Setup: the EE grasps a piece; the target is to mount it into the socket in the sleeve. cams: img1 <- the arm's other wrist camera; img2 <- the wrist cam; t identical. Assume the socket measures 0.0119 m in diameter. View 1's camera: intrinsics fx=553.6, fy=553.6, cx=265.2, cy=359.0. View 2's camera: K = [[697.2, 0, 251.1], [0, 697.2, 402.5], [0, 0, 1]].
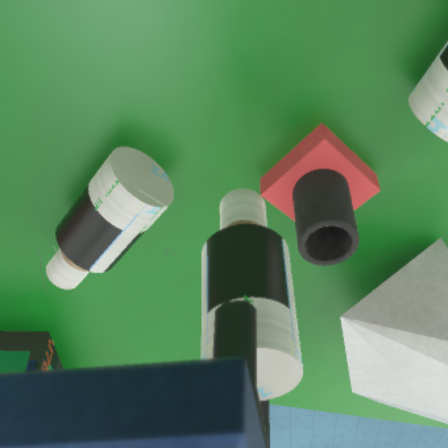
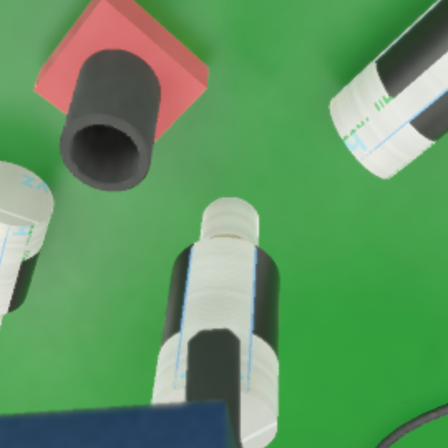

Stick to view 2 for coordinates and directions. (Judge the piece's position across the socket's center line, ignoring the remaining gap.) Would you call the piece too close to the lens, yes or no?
No

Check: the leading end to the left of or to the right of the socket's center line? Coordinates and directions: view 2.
right

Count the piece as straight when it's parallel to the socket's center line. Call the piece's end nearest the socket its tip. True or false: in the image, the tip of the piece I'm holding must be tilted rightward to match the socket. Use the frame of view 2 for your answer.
False

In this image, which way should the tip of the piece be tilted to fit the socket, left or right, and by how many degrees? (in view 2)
Left, 2 degrees
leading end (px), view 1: (242, 206)
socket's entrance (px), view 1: (328, 244)
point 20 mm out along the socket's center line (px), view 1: (337, 304)
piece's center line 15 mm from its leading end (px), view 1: (245, 252)
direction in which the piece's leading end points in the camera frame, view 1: [-0.06, -0.83, 0.55]
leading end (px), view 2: (230, 219)
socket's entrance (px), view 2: (105, 156)
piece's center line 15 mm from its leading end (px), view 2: (226, 274)
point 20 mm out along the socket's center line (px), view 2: (88, 235)
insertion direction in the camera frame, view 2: [0.01, -0.82, 0.57]
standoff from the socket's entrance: 0.0003 m
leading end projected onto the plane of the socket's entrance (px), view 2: (231, 218)
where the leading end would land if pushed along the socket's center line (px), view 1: (242, 205)
